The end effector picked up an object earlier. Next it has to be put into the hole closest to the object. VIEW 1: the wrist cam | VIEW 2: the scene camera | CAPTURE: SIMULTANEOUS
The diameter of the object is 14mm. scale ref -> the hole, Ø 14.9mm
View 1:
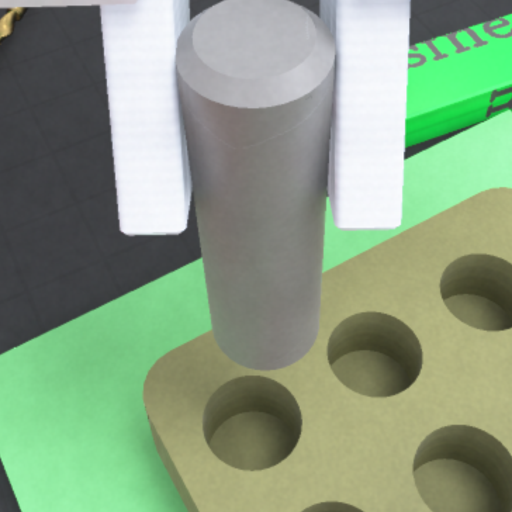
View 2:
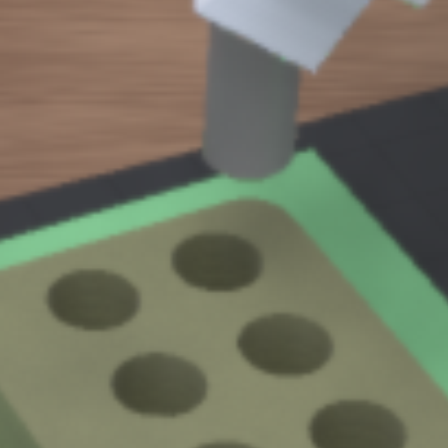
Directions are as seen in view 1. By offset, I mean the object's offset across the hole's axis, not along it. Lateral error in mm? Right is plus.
2.3 mm
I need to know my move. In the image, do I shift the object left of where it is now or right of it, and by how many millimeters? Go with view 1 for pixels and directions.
Left of it, 2.3 mm
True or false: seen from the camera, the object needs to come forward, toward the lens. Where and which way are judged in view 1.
True
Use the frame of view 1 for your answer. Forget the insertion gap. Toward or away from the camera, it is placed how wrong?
Too far away from the camera
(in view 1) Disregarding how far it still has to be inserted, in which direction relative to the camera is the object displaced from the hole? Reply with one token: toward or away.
away
